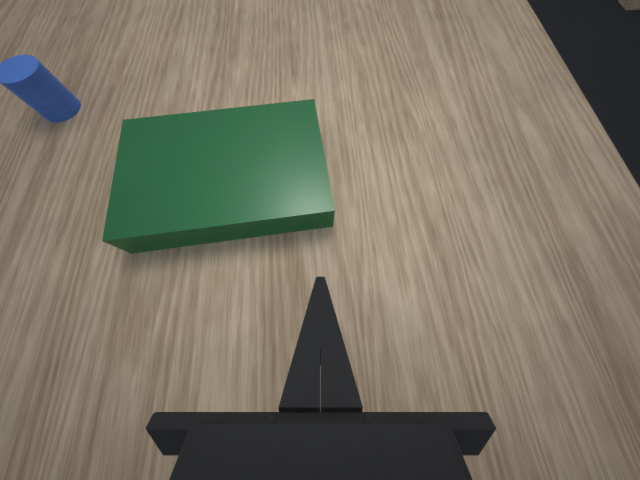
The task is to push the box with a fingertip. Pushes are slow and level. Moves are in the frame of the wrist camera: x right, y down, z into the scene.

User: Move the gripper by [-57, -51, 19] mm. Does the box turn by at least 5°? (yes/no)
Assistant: no
